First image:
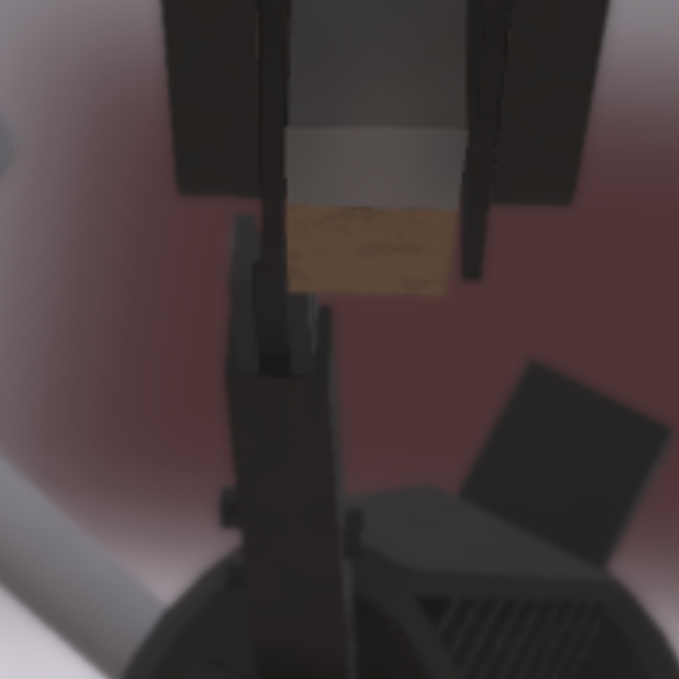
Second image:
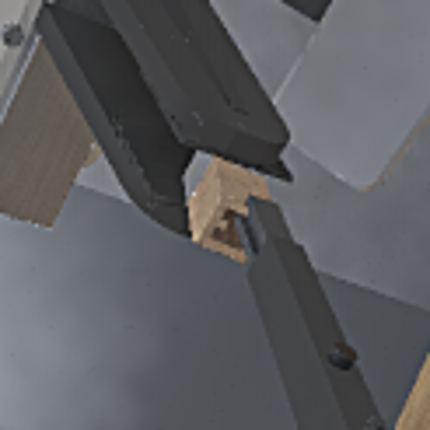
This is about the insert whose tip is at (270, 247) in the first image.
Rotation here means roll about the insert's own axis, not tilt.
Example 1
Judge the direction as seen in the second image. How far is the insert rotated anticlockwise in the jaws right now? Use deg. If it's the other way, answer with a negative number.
-27

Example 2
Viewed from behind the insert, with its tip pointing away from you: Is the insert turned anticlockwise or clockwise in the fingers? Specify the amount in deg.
Clockwise, 27 degrees

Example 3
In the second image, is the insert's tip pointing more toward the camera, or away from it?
Away
